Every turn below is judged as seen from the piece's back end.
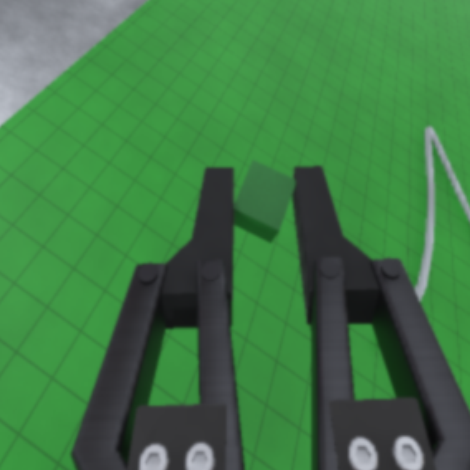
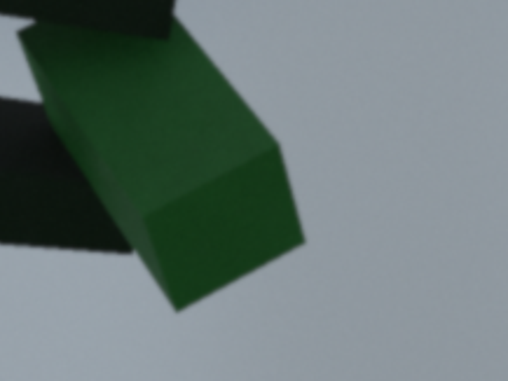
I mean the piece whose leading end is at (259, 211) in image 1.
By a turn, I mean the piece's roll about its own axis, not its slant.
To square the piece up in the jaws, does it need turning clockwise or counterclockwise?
Counterclockwise
